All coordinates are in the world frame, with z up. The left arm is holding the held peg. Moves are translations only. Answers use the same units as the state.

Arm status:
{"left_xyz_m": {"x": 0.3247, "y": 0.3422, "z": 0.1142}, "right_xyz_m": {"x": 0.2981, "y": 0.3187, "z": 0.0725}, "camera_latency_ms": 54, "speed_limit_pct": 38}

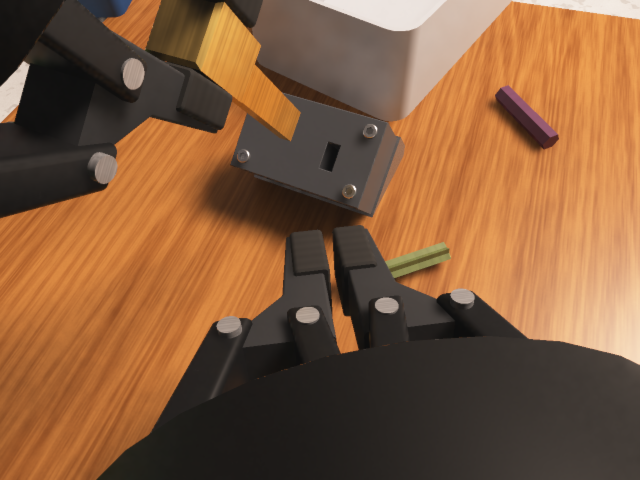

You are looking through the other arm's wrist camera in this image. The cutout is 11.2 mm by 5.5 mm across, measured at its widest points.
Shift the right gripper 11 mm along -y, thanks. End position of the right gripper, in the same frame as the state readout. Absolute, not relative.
{"x": 0.2981, "y": 0.3077, "z": 0.0725}
